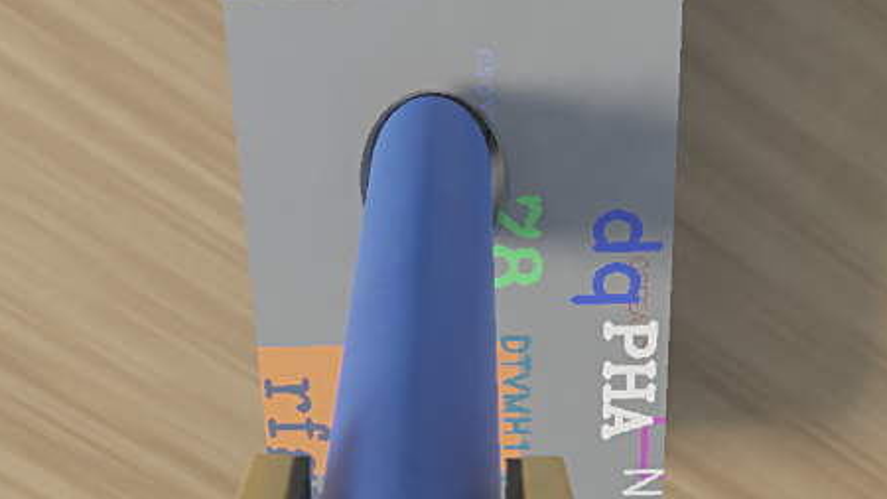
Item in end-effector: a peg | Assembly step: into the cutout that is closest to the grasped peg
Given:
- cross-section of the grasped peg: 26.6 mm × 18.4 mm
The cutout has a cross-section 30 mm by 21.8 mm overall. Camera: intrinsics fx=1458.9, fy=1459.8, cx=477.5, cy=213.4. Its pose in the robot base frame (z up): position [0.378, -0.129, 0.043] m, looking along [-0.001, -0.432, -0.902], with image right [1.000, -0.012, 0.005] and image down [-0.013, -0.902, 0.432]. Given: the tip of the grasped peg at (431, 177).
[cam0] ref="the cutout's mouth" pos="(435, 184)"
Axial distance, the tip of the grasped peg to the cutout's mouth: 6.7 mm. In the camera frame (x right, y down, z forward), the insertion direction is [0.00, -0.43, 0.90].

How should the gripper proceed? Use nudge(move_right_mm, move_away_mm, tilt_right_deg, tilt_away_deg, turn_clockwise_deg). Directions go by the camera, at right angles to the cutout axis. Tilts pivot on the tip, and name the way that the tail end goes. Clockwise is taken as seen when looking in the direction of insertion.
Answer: nudge(0.7, 4.1, 0, 0, -2)

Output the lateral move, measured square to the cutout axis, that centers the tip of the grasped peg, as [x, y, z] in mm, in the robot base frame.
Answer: [0.4, -4.1, 0.0]

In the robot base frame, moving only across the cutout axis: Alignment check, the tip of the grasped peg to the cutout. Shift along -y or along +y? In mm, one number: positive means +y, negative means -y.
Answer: -4.1

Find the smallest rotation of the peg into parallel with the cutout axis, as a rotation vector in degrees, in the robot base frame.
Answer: [0, 0, 0]

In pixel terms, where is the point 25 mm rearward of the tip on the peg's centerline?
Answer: (426, 252)

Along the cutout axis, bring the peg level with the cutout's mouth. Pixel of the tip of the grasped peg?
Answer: (432, 160)

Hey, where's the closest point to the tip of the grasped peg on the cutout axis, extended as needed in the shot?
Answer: (434, 202)
